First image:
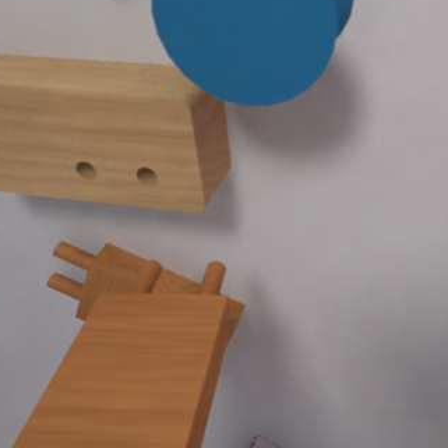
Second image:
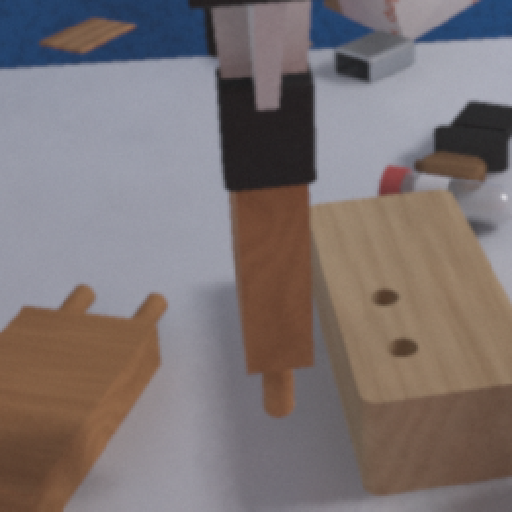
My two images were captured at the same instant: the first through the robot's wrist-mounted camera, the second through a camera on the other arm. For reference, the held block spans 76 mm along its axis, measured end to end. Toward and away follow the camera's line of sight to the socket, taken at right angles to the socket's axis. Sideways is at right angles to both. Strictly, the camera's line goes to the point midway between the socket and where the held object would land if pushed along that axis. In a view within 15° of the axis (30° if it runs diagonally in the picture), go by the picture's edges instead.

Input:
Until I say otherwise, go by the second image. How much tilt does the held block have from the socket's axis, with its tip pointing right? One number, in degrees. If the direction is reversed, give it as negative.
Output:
-2
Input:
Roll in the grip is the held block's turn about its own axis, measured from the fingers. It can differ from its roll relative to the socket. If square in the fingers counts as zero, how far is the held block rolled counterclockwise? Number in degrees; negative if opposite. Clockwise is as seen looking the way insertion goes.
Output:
0
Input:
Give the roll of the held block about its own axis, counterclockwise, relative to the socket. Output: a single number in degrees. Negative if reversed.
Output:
-1
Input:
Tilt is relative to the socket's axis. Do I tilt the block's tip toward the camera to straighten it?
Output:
Yes.
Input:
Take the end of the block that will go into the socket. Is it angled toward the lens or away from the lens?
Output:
Away from the lens
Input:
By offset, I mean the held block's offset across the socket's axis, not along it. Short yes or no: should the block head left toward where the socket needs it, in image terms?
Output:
No
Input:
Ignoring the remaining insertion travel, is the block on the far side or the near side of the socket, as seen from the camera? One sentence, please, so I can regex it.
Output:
It is on the near side.
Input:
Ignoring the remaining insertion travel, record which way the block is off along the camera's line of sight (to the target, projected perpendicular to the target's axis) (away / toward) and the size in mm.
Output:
Toward, 23.6 mm
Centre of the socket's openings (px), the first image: [116, 173]
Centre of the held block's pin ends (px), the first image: [185, 266]
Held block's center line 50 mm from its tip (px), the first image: [115, 439]
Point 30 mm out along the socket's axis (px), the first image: [45, 243]
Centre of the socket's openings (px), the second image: [393, 321]
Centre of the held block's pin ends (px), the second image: [273, 371]
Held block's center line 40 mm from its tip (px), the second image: [265, 202]
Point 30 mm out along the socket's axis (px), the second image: [389, 196]
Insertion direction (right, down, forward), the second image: [0.04, 0.94, 0.33]
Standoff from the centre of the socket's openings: 6.0 mm
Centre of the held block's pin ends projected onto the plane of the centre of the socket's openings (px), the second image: [275, 397]
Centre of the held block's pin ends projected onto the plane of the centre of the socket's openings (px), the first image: [193, 252]
